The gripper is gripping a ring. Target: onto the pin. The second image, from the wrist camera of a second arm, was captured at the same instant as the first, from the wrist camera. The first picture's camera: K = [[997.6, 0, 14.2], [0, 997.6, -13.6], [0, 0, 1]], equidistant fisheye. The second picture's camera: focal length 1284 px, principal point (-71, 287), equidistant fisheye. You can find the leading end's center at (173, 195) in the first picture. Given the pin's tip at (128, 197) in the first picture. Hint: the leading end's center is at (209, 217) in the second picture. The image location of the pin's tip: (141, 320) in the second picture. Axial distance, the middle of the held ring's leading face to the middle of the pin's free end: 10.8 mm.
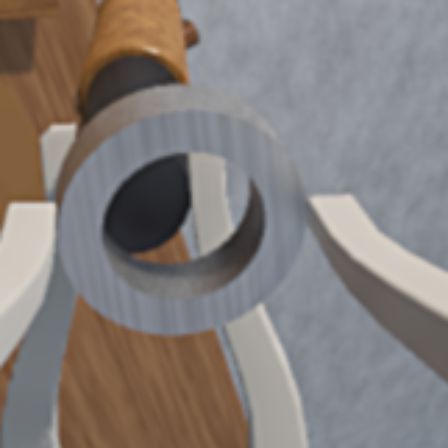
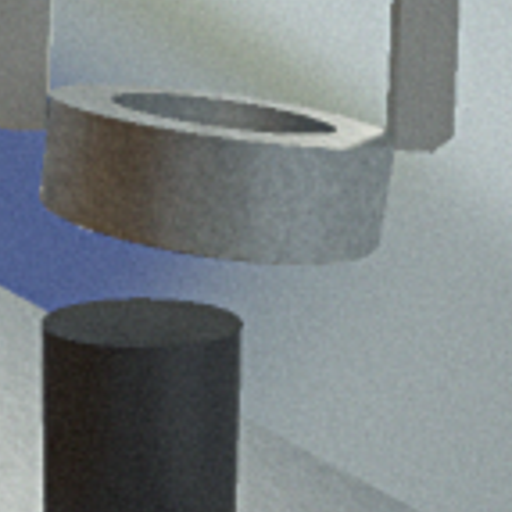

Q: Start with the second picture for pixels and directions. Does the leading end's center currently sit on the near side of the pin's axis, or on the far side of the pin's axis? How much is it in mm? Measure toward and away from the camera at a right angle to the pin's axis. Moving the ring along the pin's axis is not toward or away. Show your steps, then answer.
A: The second picture: leading end at (209, 217), pin at (141, 320)
The first picture: leading end at (173, 195), pin at (128, 197)
Let g be the gap along the axis, d the offset away from the second picture's camera, and s the offset to the right in the second picture
s ≈ 7.6 mm
In the second picture it looks 11.7 mm out along the axis: 0.97 g + 0.24 d - 0.01 s = 11.7
In the first picture it looks -0.8 mm out along the axis: 0.38 g - 0.92 d - 0.02 s = -0.8
Solving: g = 10.9 mm, d = 5.2 mm
=> 5.2 mm to the far side

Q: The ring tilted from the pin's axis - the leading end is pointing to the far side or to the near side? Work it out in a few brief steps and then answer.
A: If it were straight, the ring would be seen about 80° from end-on
It's seen about 78° from end-on
Its tail end leans 80 - 78 = 2° to the near side, so its leading end points to the far side
=> far side

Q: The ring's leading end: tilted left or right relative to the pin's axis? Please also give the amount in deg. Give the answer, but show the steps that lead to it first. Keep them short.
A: Leading end at (209, 217)
10 mm back along its center line: (221, 131)
If it were straight, that would be at (209, 130)
The difference has a component of 11.4 px right
At about 8.83 px/mm, that's 11.4 / 8.83 = 1.3 mm
Its tail end leans asin(1.3 / 10) = 7° that way, so its leading end points left
=> 7 degrees left

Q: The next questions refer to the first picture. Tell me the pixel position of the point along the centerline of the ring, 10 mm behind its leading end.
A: (182, 222)

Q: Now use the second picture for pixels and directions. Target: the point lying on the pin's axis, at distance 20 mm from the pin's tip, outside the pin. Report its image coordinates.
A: (141, 142)

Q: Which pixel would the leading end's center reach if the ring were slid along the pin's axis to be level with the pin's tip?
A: (208, 310)

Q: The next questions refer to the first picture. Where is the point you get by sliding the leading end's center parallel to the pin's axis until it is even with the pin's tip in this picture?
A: (172, 172)
